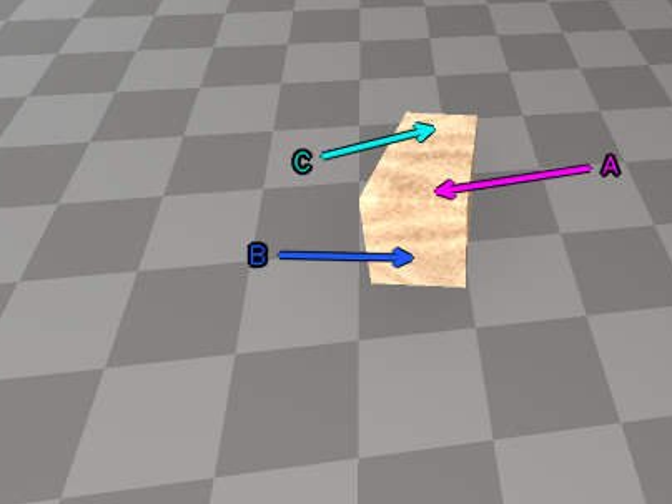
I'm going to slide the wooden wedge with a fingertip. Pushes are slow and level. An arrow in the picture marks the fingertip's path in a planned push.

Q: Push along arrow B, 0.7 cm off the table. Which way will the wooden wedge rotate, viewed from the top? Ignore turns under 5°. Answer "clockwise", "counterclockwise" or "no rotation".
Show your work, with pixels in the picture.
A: The push goes from (281, 255) to (409, 257).
In the picture, it goes mostly right.
The center of mass is at (427, 189). Projected to the push's height, it's at (427, 201).
The push's line passes below the center of mass.
Pushing right, below the center of mass, turns it counterclockwise.
Answer: counterclockwise
